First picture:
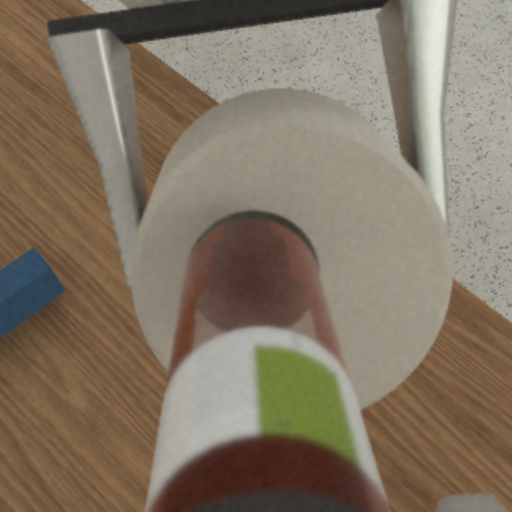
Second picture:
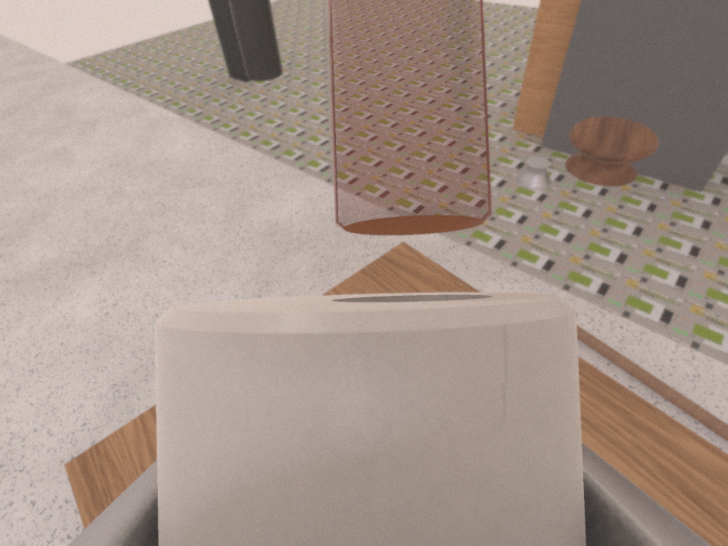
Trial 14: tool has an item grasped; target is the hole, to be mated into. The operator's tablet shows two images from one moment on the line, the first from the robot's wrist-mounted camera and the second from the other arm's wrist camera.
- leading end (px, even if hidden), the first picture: (251, 281)
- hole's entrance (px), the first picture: (253, 275)
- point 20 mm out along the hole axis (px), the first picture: (255, 314)
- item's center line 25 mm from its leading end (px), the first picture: (254, 338)
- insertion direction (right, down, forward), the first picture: [-0.02, -0.20, 0.98]
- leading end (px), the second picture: (412, 226)
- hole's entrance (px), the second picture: (410, 297)
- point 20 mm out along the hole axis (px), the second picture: (406, 176)
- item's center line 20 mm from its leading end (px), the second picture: (407, 101)
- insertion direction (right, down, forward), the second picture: [0.03, 1.00, -0.03]
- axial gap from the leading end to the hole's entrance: 11.2 mm
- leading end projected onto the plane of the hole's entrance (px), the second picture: (414, 298)
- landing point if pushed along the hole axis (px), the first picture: (250, 261)

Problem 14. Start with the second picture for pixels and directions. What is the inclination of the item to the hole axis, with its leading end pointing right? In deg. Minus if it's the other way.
0

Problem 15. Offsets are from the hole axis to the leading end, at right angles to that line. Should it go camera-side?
No.

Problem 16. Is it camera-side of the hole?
Yes.

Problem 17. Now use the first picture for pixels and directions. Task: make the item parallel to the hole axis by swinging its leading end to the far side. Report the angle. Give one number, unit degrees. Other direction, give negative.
0
